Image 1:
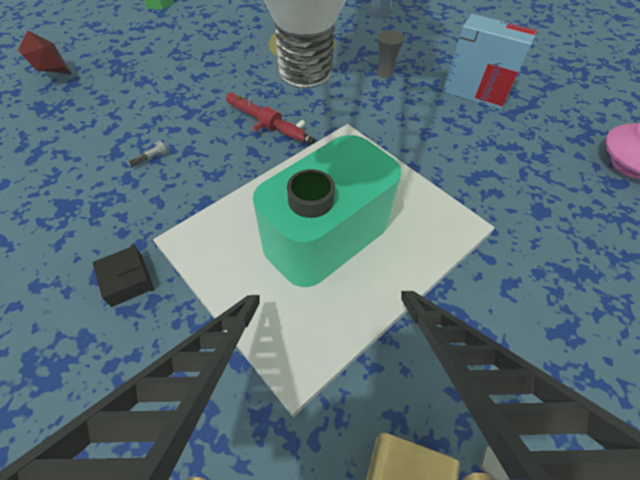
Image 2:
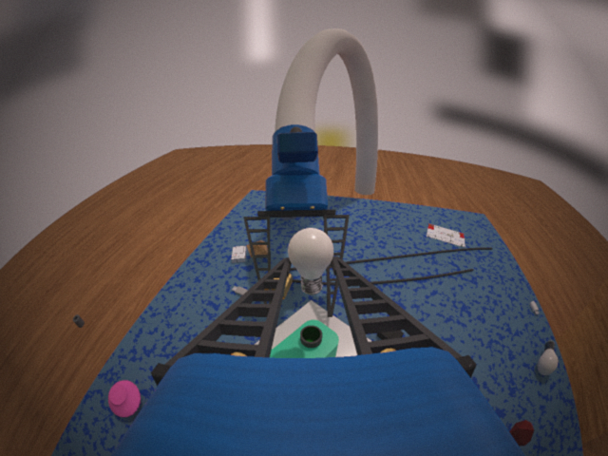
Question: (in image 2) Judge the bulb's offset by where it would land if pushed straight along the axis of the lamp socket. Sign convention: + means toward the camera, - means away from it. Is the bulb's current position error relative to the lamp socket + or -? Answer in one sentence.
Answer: The error is -.
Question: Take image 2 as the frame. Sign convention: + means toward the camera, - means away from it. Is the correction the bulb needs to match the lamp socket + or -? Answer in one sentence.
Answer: The correction is +.
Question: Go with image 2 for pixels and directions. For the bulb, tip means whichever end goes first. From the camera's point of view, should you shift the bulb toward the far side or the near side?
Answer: The near side
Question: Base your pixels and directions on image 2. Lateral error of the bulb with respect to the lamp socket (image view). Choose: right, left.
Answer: Right
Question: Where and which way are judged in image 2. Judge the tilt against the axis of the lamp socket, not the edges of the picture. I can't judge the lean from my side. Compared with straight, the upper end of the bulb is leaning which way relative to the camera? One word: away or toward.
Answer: away
